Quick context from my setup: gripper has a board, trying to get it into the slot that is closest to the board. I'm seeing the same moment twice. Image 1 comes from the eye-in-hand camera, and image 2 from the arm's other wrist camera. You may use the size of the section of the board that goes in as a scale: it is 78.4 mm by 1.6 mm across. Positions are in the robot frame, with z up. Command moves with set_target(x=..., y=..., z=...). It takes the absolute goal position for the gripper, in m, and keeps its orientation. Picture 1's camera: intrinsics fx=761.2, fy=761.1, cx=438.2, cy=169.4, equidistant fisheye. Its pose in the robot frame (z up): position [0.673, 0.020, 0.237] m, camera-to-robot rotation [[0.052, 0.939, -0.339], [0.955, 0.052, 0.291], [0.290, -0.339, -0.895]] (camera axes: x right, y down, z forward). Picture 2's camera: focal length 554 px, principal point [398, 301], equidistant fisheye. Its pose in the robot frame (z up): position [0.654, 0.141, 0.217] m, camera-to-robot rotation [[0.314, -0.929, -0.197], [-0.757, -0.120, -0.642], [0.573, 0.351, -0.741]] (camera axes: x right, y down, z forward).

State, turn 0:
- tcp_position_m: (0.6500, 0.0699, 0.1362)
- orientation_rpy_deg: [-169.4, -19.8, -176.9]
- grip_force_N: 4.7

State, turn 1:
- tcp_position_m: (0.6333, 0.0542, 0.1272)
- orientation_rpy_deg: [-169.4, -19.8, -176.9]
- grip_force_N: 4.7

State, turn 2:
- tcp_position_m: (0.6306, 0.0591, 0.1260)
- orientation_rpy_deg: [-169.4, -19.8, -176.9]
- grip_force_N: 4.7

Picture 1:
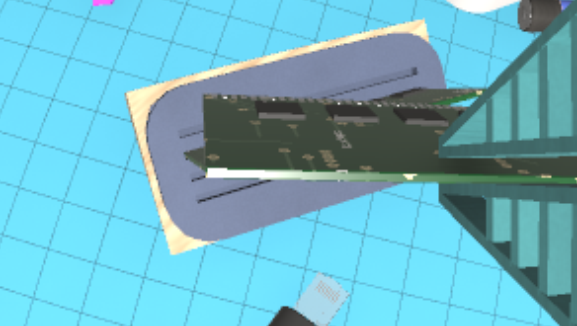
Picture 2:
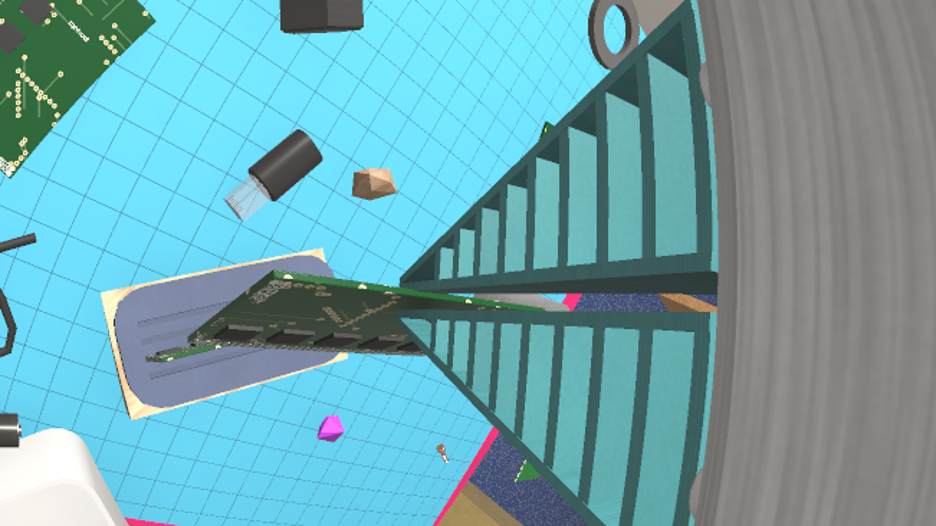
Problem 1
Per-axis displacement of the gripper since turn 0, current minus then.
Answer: (-0.0194, -0.0108, -0.0102)
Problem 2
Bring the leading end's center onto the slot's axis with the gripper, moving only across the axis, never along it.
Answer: set_target(x=0.6300, y=0.0606, z=0.1260)
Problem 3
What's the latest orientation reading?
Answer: [-169.4, -19.8, -176.9]
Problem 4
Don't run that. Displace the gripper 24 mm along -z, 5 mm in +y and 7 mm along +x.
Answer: set_target(x=0.6376, y=0.0641, z=0.1020)
